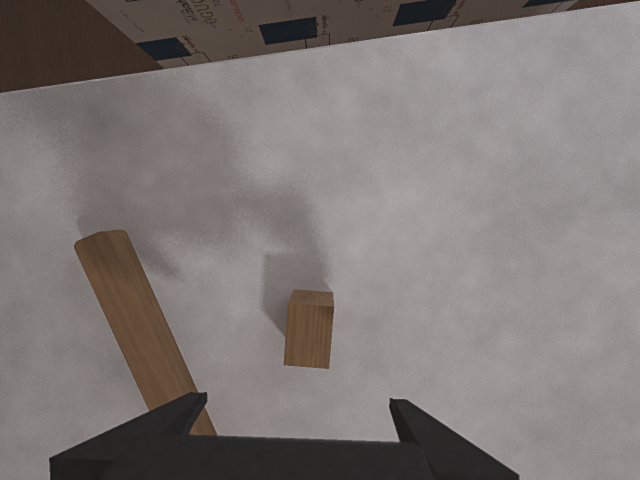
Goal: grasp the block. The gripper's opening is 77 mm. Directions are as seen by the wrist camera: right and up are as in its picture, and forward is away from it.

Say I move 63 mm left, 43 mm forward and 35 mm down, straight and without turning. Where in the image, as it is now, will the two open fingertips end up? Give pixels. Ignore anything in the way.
[119, 424] and [258, 429]

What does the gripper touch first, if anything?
Nothing
